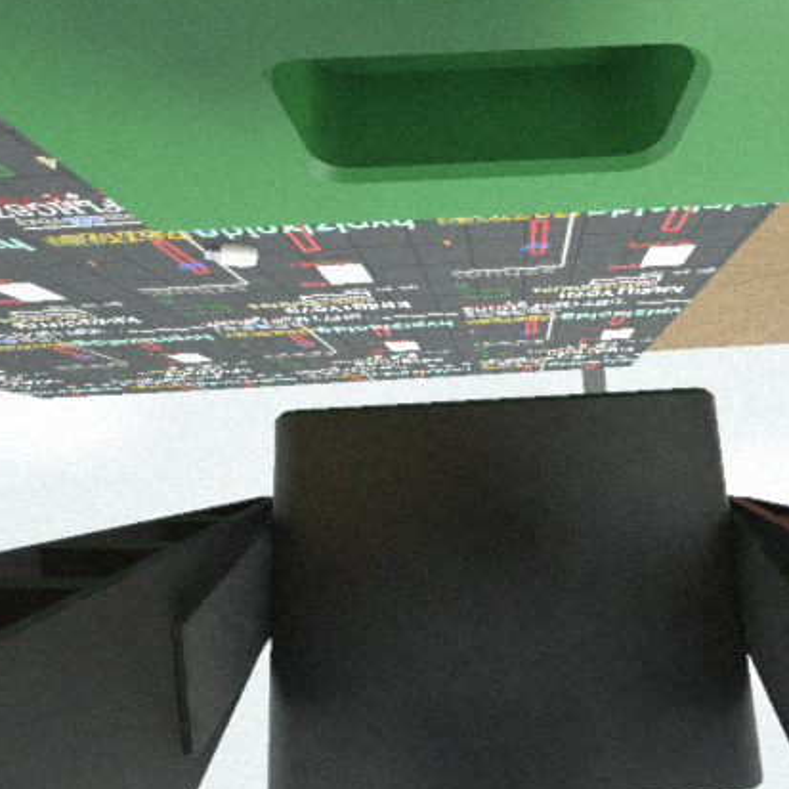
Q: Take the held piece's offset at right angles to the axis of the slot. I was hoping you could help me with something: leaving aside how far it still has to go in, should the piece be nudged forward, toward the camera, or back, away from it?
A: back

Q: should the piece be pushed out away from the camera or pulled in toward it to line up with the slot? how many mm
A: pushed out away from the camera, 1 mm

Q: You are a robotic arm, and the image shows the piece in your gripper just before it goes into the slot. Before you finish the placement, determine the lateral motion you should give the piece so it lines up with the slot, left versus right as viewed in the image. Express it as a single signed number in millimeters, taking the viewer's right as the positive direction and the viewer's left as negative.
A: +1 mm

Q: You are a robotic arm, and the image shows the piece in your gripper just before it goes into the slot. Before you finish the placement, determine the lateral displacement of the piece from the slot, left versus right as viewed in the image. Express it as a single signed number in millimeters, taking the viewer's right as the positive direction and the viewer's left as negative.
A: -1 mm

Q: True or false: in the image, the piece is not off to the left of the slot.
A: False
